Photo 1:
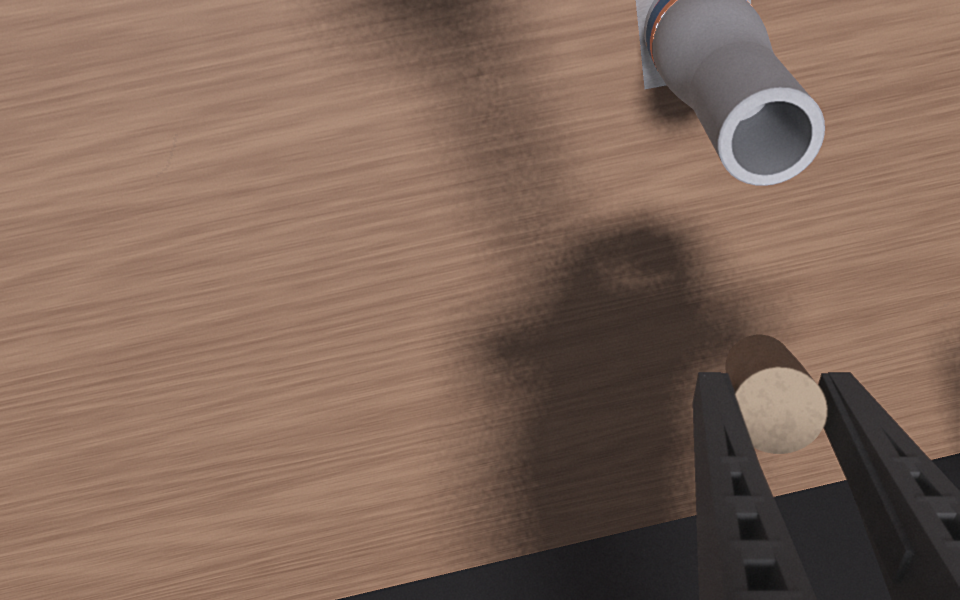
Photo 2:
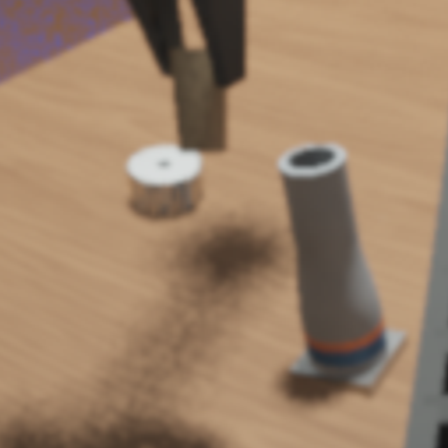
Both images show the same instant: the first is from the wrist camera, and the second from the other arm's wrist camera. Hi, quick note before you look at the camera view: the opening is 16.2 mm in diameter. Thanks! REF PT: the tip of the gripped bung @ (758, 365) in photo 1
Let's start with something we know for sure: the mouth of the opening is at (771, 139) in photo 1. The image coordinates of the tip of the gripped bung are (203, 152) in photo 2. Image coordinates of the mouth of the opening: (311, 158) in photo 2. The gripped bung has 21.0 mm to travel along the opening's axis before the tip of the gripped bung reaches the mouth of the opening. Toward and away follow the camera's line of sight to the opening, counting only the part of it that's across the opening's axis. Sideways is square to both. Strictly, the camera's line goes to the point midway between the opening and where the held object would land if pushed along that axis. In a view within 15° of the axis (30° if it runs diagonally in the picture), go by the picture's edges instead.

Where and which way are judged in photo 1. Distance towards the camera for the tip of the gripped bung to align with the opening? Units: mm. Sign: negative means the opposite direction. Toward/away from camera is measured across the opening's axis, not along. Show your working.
Photo 1: tip at (758, 365), opening at (771, 139)
Photo 2: tip at (203, 152), opening at (311, 158)
Let g be the gap along the axis, d the offset away from photo 1's camera, and s the offset to the right in photo 1
s ≈ -22.9 mm
In photo 1 it looks 37.8 mm out along the axis: 0.49 g + 0.87 d + 0.11 s = 37.8
In photo 2 it looks 6.3 mm out along the axis: 0.9 g - 0.42 d - 0.08 s = 6.3
Solving: g = 21.1 mm, d = 34.5 mm
Final answer: 34.5
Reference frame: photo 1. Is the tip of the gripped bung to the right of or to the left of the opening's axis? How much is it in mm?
Left, 22.9 mm
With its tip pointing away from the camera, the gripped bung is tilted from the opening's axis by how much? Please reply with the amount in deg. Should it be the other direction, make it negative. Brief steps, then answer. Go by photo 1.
If it were straight, the gripped bung would be seen about 41° from end-on
It's seen about 17° from end-on
Its tail end leans 41 - 17 = 24° nearer to the camera, so its tip points further from the camera
Final answer: 24
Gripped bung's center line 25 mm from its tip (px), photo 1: (775, 404)
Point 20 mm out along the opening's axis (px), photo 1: (801, 182)
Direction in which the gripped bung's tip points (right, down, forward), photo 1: [0.18, -0.21, 0.96]
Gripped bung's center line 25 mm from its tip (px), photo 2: (199, 63)
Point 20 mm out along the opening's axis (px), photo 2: (301, 100)
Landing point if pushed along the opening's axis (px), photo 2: (218, 218)
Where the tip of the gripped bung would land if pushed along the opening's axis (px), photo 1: (734, 309)
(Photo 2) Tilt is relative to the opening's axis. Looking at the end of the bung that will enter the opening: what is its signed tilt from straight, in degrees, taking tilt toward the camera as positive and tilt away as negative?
22°
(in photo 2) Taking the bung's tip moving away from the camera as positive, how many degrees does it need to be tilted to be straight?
22°
